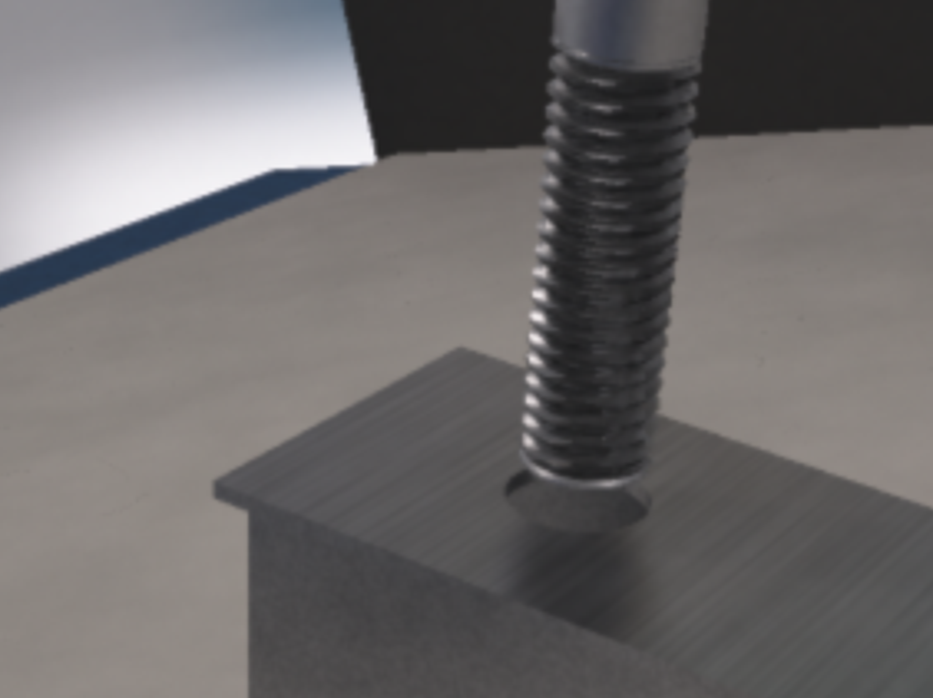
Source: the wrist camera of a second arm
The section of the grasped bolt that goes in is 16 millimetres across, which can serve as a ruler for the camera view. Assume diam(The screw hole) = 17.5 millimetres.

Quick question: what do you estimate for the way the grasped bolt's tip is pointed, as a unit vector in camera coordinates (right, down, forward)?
[-0.10, 0.83, 0.55]
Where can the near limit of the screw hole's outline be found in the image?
(574, 531)
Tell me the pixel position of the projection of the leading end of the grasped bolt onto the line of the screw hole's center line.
(582, 452)
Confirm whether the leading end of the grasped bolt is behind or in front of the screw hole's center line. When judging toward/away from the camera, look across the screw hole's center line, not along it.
in front
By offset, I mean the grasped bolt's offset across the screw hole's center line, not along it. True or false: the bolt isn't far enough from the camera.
True
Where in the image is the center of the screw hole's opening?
(578, 496)
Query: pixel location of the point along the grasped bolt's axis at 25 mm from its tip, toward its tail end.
(605, 258)
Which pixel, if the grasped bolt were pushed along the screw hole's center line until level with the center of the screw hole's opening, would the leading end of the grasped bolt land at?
(580, 505)
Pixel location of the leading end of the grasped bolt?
(584, 461)
